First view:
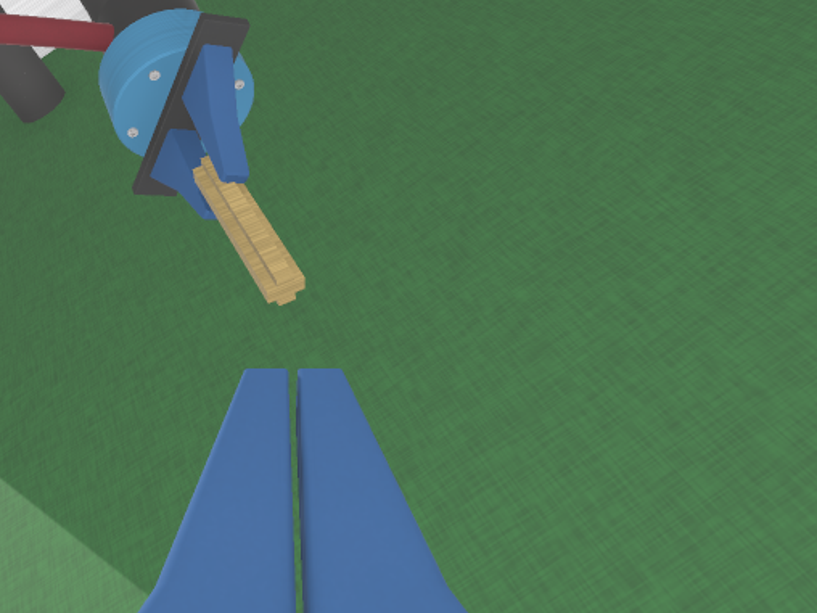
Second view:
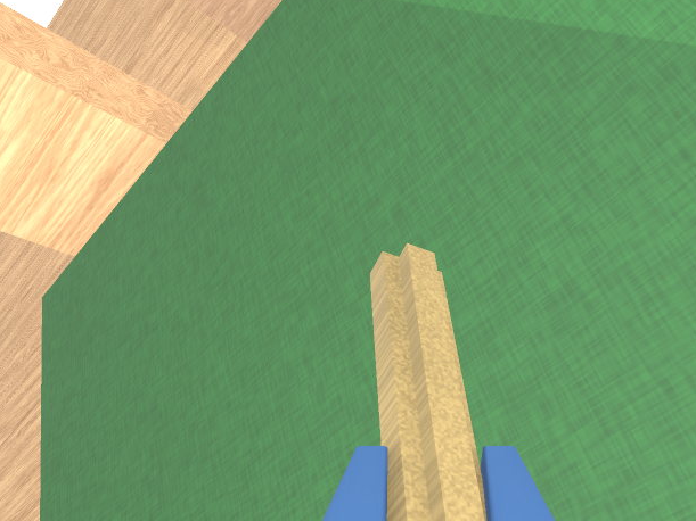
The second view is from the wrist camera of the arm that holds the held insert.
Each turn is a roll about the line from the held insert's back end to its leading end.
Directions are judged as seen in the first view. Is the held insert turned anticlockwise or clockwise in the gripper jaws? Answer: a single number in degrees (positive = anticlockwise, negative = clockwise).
26
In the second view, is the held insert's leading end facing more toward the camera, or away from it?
away
